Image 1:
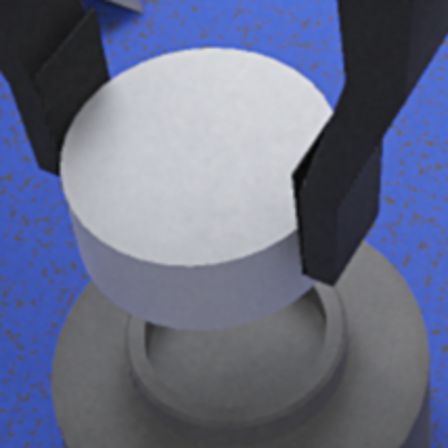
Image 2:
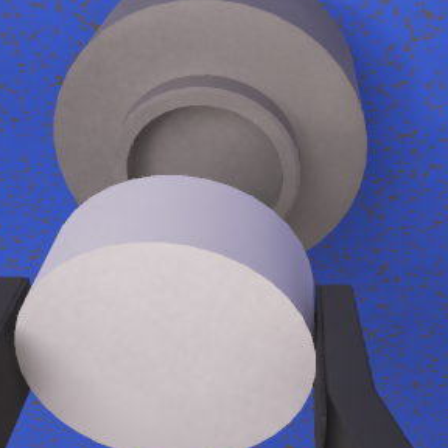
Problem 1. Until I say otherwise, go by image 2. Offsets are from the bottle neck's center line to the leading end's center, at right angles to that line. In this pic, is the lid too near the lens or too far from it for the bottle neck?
Too far
